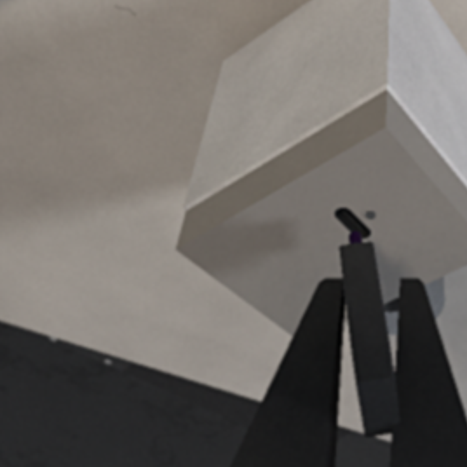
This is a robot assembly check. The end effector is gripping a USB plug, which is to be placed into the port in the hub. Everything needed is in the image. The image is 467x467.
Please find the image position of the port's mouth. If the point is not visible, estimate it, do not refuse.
(353, 223)
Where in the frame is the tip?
(356, 247)
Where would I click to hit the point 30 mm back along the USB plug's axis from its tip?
(373, 364)
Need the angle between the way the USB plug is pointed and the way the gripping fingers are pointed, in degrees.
19°
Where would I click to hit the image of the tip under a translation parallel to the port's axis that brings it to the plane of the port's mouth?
(357, 221)
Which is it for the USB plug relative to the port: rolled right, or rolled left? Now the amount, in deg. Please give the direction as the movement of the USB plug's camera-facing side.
right, 32°
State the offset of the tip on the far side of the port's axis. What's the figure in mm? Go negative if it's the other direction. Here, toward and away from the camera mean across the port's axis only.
-1
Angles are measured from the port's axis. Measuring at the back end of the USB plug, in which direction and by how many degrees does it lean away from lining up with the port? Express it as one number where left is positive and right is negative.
-7°
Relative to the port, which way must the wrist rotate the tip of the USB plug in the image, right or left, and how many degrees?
Right, 7 degrees
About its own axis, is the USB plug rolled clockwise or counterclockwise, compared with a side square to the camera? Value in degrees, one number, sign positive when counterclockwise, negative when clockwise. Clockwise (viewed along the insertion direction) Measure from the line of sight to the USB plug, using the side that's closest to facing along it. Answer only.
0
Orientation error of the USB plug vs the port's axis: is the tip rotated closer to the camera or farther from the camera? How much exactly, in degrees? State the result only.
farther, 6°
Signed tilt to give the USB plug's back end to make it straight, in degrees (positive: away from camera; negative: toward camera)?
+6°
